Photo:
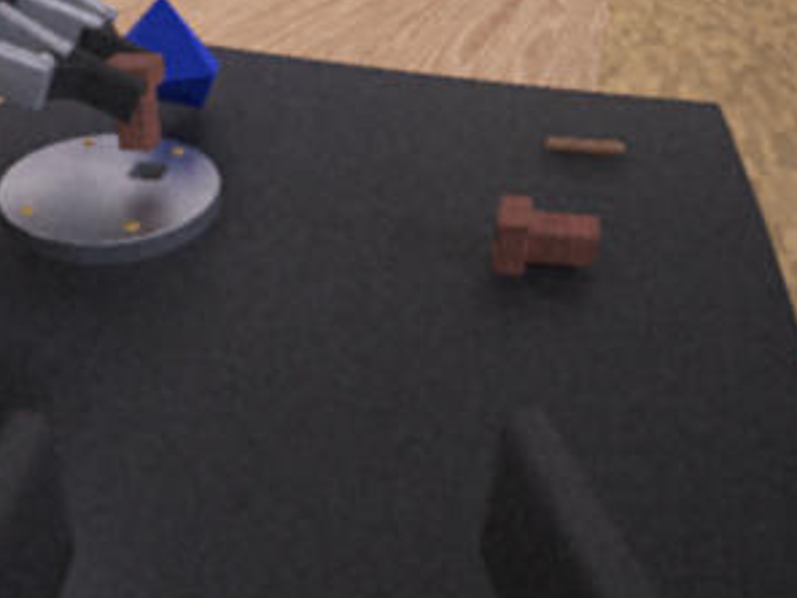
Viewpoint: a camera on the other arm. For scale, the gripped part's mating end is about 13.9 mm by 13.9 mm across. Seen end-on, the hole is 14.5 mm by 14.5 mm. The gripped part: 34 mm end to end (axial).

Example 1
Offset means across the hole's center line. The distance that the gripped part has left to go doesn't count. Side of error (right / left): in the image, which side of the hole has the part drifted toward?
Left

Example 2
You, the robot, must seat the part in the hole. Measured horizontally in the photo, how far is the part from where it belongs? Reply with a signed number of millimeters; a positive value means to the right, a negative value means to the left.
-2.1 mm
